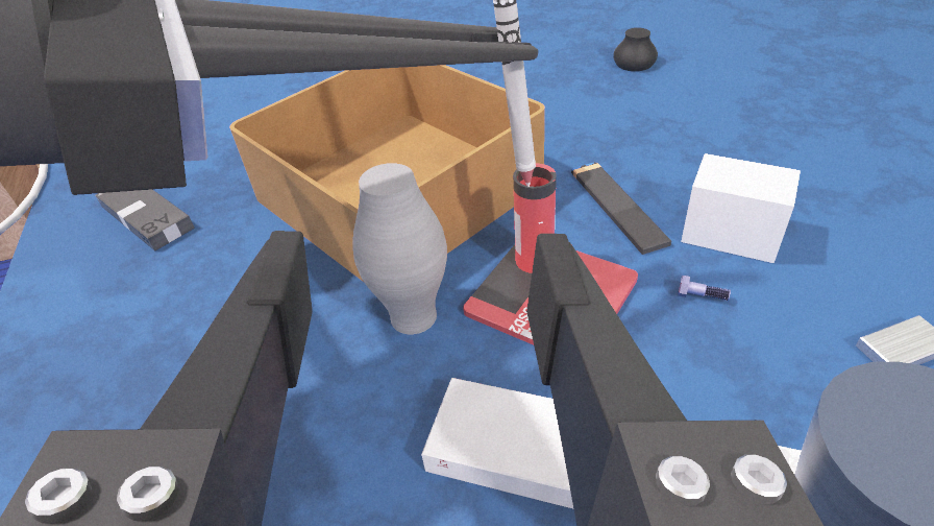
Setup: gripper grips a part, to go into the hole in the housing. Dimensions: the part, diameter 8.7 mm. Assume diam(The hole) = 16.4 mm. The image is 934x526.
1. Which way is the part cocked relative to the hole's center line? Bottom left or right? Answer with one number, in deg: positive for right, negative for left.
6
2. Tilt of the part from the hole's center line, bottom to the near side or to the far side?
Near side
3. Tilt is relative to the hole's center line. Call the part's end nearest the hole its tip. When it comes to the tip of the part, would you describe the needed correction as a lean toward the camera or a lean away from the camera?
Away
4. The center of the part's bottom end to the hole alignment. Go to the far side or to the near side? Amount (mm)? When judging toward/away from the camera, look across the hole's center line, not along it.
Far side, 11.5 mm
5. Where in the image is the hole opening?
x=534, y=175
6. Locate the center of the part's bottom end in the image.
x=528, y=186
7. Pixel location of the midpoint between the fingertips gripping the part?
x=523, y=43
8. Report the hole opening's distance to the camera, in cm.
29.9 cm
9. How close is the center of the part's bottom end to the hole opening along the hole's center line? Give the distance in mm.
2.0 mm
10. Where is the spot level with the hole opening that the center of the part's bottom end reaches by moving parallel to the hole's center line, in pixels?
x=528, y=190
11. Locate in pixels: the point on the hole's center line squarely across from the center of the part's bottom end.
x=534, y=171
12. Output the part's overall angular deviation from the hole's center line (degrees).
7°
